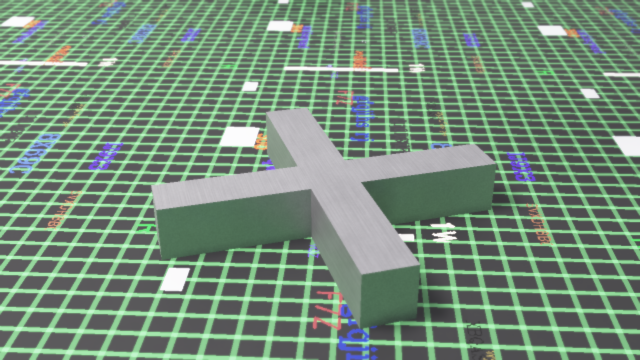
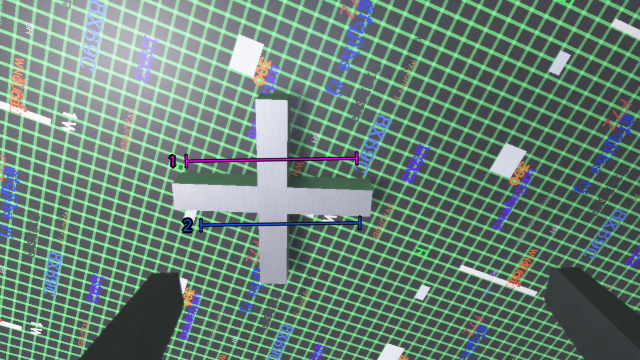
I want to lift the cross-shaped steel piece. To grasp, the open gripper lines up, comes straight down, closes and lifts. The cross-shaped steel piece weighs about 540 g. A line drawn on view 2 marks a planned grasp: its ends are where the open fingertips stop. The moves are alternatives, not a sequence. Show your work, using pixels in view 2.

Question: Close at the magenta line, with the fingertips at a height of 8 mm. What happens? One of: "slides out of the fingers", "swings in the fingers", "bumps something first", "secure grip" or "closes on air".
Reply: Open fingertips: (186, 161) and (356, 158)
Way in: clear.
The fingers overlap it by 11 mm from their tips.
Width at the pads: 17 mm
Once gripped, the pads press on it head-on.
Weight: about 540 g
Center of mass: (274, 193), 22 mm horizontally from the middle of where it's gripped
The pads can hold that.
Answer: secure grip

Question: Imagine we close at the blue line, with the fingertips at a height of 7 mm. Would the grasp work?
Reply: Open fingertips: (201, 225) and (359, 222)
Way in: clear.
The fingers overlap it by 12 mm from their tips.
Width at the pads: 16 mm
Once gripped, the pads press on it head-on.
Weight: about 540 g
Center of mass: (274, 193), 22 mm horizontally from the middle of where it's gripped
The pads can hold that.
Answer: Yes
